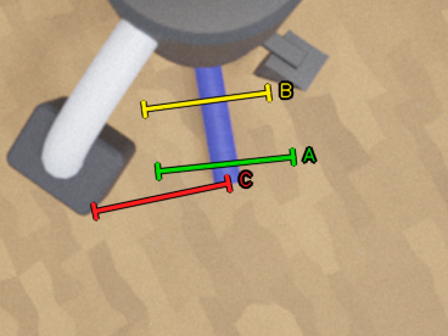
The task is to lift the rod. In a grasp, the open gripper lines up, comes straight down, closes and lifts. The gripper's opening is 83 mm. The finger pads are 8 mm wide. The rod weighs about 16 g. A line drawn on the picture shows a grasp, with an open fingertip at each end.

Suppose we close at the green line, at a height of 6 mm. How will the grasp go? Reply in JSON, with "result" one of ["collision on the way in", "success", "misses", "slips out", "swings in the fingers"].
{"result": "success"}
